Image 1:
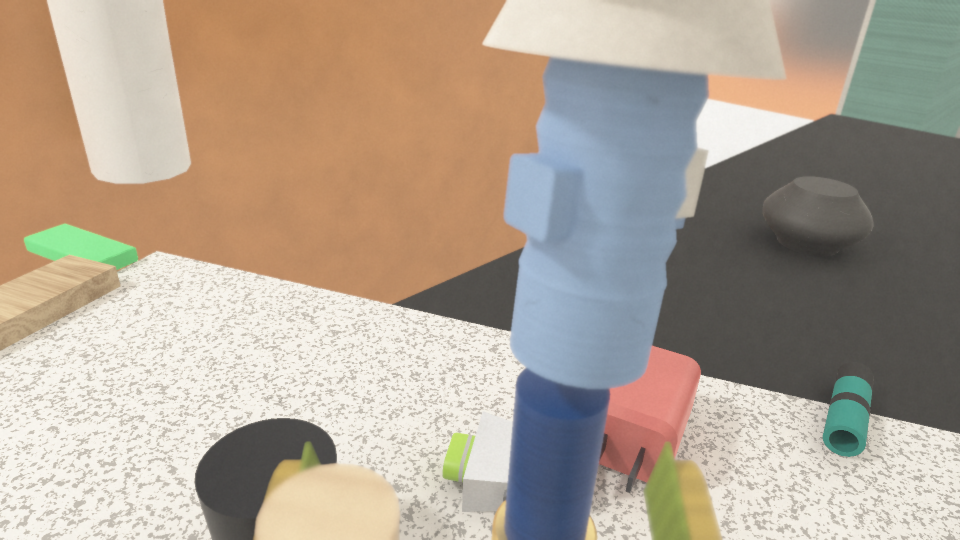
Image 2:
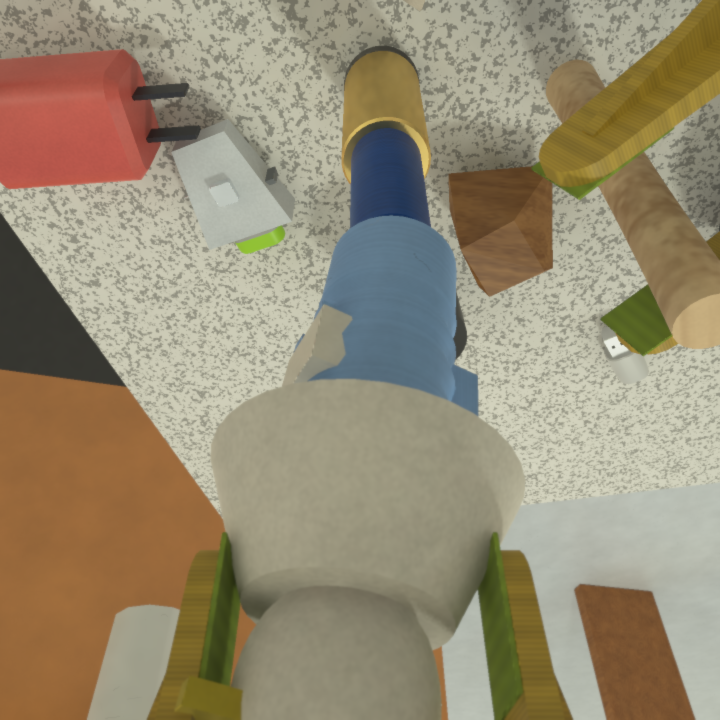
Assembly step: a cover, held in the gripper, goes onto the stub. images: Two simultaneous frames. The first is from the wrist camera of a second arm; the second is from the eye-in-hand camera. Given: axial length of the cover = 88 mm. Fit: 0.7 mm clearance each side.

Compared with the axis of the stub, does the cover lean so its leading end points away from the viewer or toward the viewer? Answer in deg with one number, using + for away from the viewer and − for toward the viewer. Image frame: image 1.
-7

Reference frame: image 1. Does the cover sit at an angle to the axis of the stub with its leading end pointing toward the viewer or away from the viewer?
toward

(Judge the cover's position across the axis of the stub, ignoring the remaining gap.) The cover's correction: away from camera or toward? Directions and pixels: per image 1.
Away from the camera.

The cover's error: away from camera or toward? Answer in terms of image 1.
Toward the camera.

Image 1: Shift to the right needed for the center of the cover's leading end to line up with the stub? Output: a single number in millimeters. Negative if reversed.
-1.8

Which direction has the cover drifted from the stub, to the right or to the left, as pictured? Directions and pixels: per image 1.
It has drifted to the right.

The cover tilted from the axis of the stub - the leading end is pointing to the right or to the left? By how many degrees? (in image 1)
2 deg left

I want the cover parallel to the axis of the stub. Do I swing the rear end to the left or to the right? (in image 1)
left
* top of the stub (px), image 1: (562, 387)
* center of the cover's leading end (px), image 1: (577, 352)
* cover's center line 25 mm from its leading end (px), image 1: (600, 219)
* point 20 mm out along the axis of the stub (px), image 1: (574, 295)
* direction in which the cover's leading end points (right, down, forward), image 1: [-0.10, 0.92, 0.37]
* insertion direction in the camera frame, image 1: [-0.05, 0.88, 0.47]
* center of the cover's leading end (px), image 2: (393, 268)
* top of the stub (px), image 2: (391, 250)
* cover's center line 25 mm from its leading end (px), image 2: (381, 358)
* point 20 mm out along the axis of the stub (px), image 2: (395, 312)
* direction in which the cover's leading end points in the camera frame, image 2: [0.12, -0.71, 0.69]
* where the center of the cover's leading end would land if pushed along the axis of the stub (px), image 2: (391, 242)
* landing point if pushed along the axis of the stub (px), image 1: (572, 391)

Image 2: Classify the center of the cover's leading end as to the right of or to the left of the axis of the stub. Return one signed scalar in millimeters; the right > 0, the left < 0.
0.2

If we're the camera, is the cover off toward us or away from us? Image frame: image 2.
toward us

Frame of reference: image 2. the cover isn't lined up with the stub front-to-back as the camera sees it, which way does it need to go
back, away from the camera
